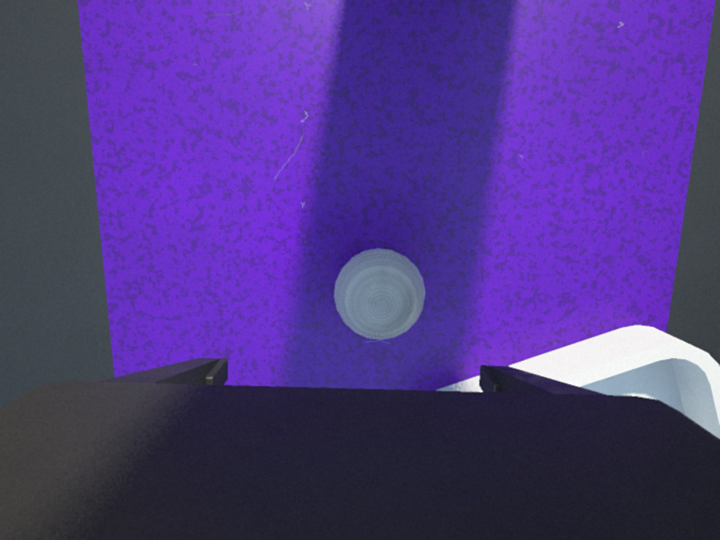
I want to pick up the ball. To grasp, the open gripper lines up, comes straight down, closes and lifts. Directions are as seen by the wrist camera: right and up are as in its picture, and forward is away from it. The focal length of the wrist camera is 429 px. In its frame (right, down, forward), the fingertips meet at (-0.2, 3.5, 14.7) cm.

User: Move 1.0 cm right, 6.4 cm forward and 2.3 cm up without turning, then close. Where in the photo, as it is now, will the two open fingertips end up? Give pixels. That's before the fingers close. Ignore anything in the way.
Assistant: (288, 291) and (463, 296)

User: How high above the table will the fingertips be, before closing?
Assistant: 3.1 cm

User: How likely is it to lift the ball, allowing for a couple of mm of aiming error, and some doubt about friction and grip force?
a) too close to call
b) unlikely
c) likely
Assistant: a

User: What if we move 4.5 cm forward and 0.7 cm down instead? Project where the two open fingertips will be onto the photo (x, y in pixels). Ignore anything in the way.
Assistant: (259, 360) and (451, 366)

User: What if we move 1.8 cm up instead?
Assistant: (228, 316) and (479, 323)

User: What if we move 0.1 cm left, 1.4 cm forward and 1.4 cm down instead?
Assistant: (237, 398) and (467, 404)

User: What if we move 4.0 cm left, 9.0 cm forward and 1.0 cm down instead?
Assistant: (206, 348) and (362, 353)
